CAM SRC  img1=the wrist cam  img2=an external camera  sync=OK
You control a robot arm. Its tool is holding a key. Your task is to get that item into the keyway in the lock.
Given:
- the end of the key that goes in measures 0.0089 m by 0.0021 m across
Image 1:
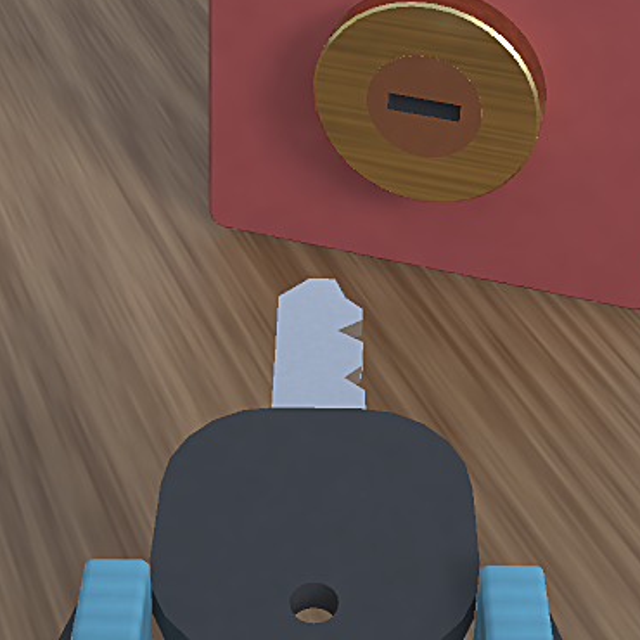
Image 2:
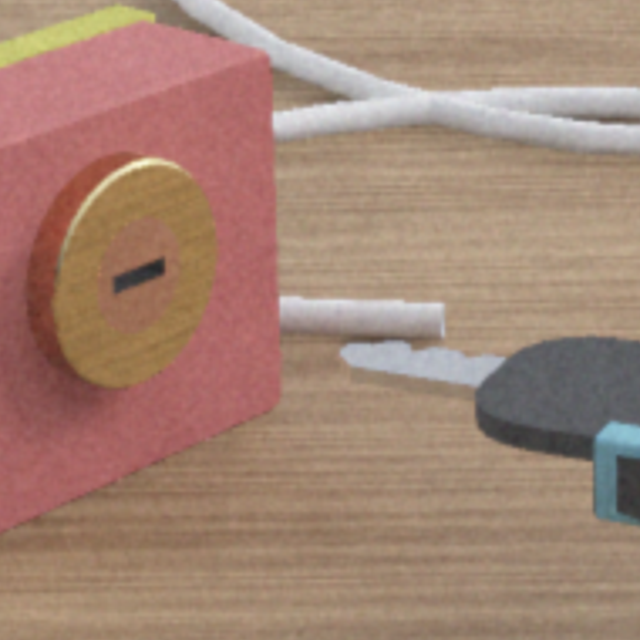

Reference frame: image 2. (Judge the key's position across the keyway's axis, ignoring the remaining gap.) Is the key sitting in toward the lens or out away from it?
in
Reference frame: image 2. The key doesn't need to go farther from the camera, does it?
Yes, it does.
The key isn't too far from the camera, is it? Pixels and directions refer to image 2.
No, it isn't.
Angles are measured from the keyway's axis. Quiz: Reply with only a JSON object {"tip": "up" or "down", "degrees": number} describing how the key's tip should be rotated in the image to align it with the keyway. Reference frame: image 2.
{"tip": "up", "degrees": 7}
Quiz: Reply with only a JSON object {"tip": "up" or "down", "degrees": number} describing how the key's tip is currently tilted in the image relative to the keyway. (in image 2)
{"tip": "down", "degrees": 7}
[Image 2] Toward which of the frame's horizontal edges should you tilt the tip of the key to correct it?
Toward the top edge
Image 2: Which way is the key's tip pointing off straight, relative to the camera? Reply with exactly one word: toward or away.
toward
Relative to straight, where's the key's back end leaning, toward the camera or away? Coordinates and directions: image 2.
It's leaning away from the camera.
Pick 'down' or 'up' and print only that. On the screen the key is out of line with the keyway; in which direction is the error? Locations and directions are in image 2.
down
